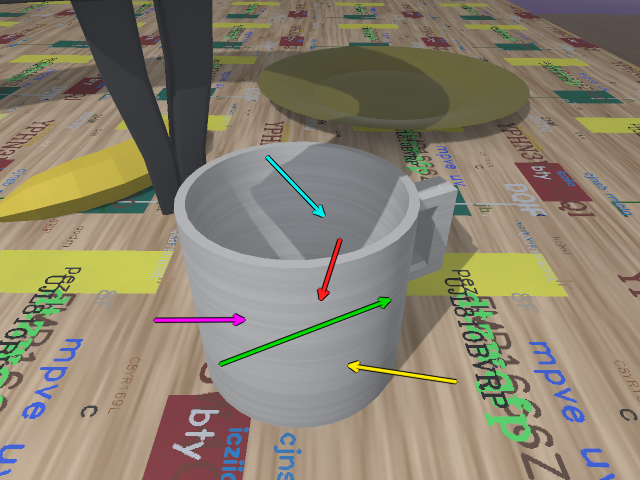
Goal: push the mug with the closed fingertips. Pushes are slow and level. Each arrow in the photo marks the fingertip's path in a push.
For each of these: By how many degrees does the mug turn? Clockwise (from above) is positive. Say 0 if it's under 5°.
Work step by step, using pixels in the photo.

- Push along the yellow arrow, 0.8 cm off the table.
Center of mass: (313, 284)
Path: (455, 381) to (349, 365)
Looking along the push, its line passes 1.9 cm left of the center of mass.
Pushing on the left turns it clockwise.
Answer: 28
